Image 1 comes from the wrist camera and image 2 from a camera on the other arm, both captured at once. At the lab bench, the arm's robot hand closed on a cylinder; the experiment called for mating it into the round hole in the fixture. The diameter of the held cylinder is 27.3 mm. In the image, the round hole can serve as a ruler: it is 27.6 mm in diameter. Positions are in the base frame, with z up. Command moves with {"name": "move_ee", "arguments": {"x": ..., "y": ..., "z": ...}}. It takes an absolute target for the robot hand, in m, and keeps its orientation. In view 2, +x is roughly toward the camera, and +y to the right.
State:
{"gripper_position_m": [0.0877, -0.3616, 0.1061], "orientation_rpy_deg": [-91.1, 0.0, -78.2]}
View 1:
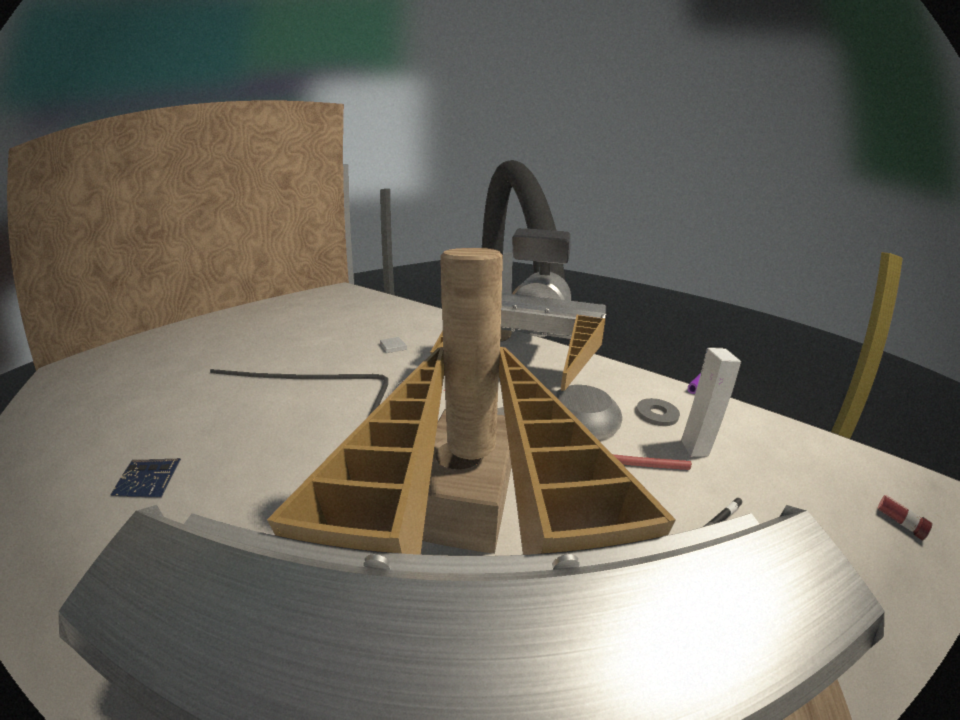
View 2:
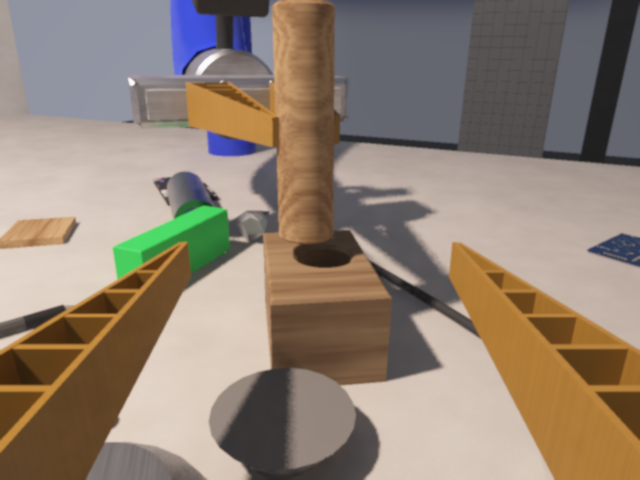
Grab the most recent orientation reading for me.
[-91.1, 0.0, -78.2]
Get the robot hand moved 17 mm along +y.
{"name": "move_ee", "arguments": {"x": 0.0877, "y": -0.3446, "z": 0.1061}}
